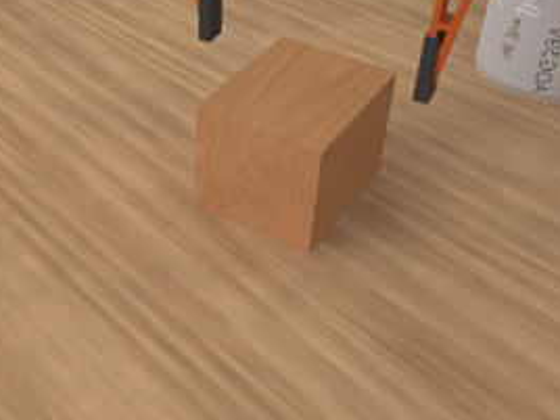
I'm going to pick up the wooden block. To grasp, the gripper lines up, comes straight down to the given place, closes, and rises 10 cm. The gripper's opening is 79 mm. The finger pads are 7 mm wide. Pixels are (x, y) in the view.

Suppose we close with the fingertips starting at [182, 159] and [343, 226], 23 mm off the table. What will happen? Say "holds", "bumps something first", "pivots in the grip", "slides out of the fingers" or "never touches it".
holds
